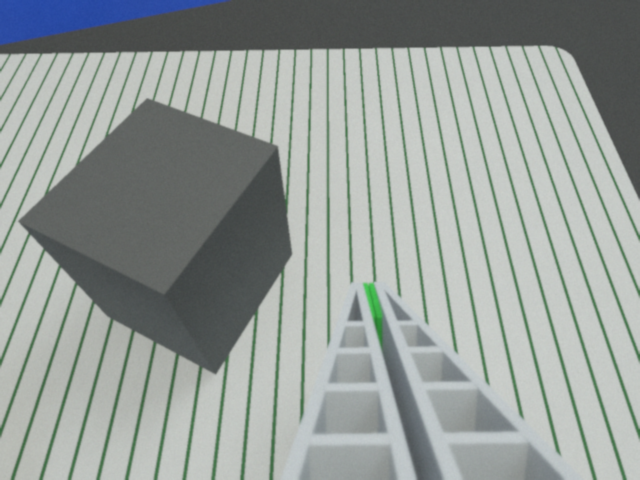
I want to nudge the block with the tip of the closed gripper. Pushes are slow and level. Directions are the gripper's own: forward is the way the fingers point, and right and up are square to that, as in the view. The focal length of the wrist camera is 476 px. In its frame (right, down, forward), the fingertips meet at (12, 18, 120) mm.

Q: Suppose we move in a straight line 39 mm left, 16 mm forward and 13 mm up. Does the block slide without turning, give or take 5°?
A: Yes.
